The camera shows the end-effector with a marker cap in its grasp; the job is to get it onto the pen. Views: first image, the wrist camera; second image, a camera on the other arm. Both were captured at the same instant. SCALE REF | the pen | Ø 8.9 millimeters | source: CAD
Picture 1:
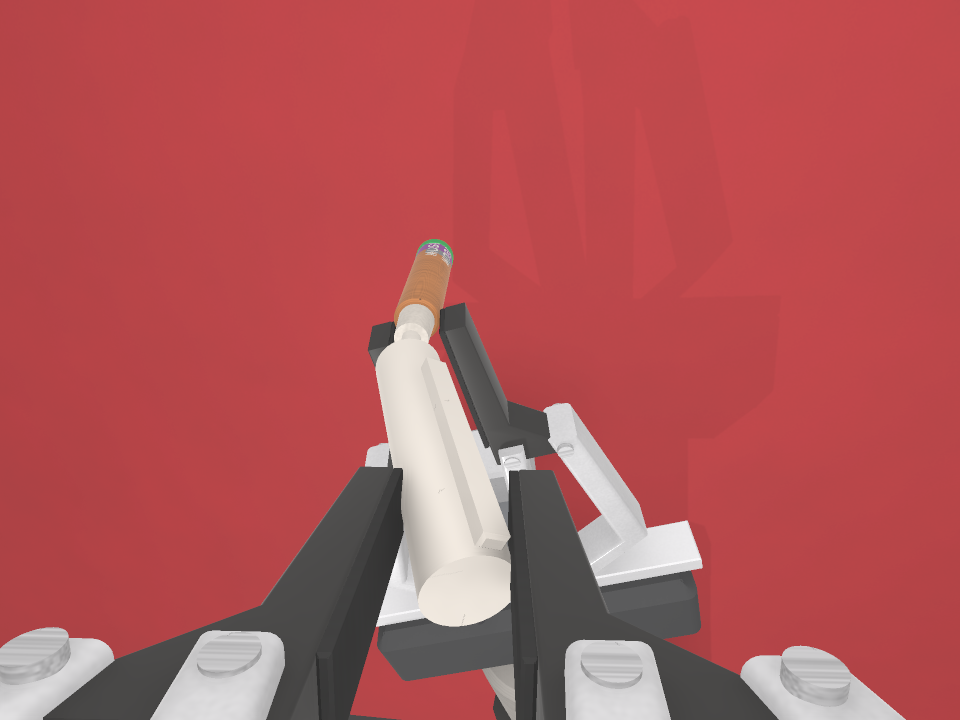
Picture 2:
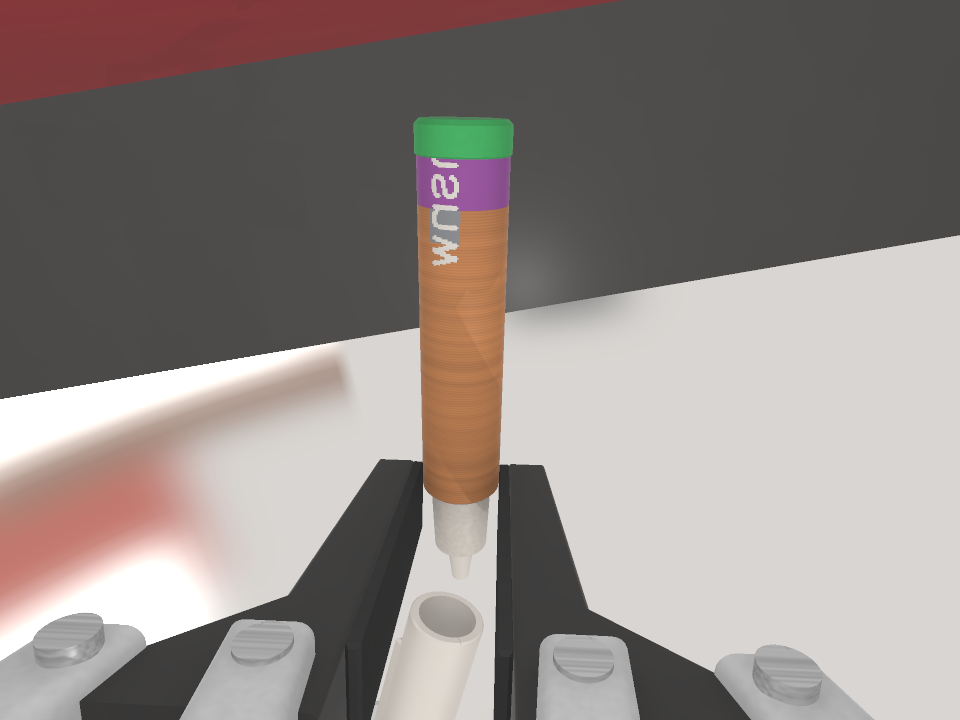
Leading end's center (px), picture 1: x=407, y=366
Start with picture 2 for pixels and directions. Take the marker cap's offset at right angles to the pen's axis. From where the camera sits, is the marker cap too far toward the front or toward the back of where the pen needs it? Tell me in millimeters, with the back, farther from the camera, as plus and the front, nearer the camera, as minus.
+2.0 mm
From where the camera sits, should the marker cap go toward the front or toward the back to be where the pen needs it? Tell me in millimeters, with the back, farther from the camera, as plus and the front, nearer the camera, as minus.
-2.0 mm
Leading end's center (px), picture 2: x=447, y=615
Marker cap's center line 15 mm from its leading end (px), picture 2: x=427, y=684
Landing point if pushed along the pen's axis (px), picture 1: x=414, y=342
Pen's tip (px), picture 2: x=460, y=574
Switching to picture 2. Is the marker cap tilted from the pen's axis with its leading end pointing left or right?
Right
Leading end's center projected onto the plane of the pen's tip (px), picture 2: x=447, y=565
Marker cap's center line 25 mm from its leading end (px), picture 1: x=428, y=442
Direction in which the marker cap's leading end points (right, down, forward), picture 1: [-0.24, -0.50, 0.83]
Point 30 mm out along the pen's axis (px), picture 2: x=459, y=702
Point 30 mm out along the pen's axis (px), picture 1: x=385, y=428
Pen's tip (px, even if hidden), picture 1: x=407, y=352
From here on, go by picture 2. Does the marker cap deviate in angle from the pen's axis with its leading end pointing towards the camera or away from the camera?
Away
